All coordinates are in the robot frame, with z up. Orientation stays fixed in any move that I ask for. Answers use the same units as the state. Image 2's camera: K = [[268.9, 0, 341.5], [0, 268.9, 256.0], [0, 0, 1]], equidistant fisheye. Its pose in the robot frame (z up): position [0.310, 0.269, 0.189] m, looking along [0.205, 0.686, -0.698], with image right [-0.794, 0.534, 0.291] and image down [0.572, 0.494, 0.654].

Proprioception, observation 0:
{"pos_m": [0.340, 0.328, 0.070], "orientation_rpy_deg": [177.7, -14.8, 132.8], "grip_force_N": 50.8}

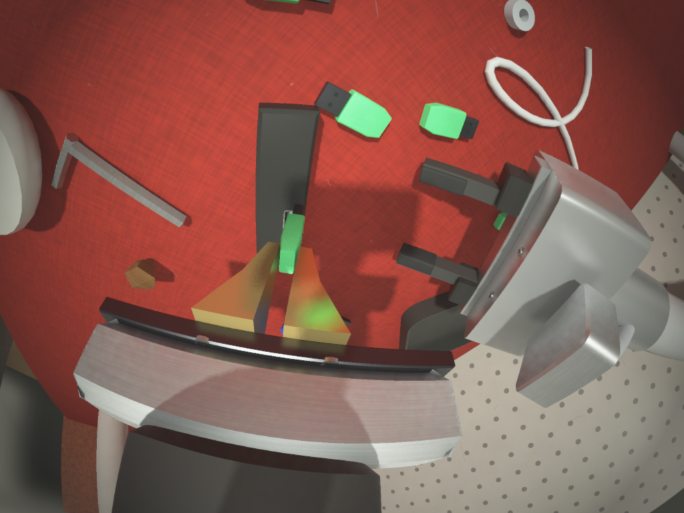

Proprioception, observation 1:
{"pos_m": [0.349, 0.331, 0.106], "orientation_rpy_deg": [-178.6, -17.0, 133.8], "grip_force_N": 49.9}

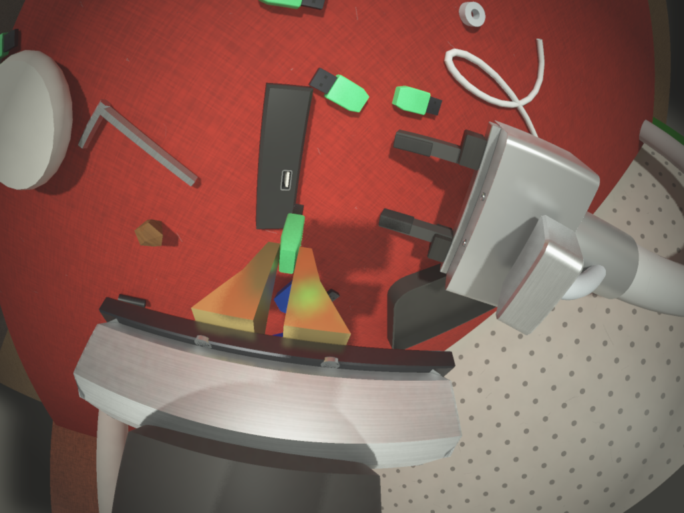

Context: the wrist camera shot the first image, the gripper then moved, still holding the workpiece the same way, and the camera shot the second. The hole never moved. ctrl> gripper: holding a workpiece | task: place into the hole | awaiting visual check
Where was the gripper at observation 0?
[0.340, 0.328, 0.070]
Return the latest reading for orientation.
[-178.6, -17.0, 133.8]
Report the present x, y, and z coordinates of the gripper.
[0.349, 0.331, 0.106]
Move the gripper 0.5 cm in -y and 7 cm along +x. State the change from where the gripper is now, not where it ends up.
[0.070, -0.005, 0.000]
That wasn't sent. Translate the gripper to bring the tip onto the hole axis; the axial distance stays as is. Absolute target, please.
[0.350, 0.330, 0.106]
